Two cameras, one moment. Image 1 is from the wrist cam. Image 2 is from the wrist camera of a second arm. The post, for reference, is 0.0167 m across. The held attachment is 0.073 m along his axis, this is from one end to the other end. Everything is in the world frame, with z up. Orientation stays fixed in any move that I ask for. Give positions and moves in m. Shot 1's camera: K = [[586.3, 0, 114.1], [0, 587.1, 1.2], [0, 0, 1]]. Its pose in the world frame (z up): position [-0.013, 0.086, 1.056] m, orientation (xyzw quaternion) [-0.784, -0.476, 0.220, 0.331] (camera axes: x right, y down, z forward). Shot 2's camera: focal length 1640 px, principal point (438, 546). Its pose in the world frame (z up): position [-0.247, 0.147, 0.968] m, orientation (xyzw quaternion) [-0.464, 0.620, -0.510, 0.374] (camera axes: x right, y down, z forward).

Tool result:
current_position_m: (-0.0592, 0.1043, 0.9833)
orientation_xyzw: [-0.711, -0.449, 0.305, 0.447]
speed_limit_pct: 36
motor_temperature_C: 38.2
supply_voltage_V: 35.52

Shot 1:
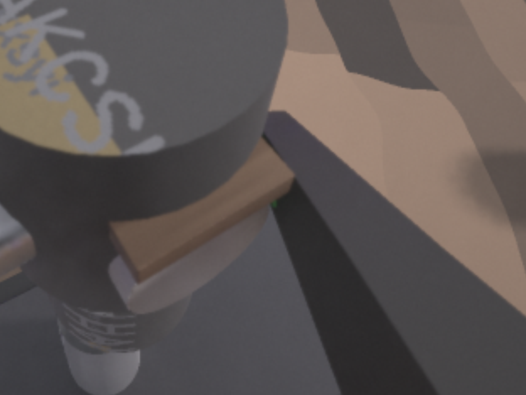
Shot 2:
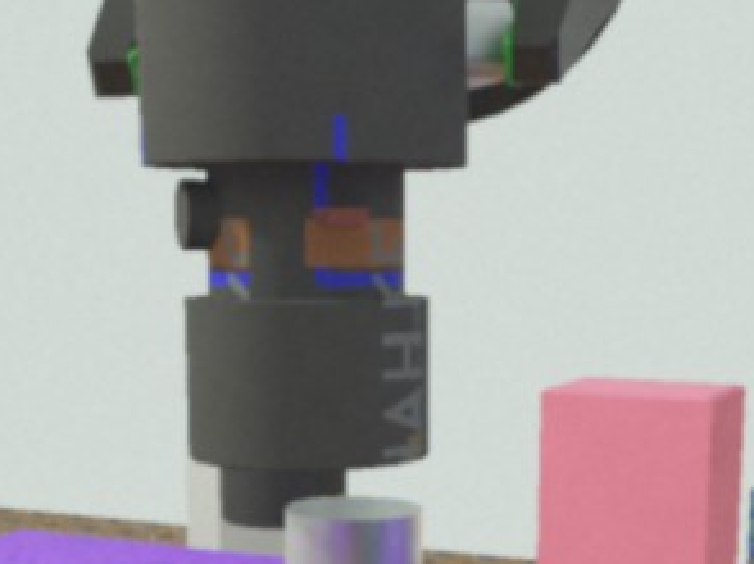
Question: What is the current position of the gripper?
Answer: (-0.0592, 0.1043, 0.9833)
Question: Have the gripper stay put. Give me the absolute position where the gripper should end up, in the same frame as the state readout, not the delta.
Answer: (-0.0592, 0.1043, 0.9833)
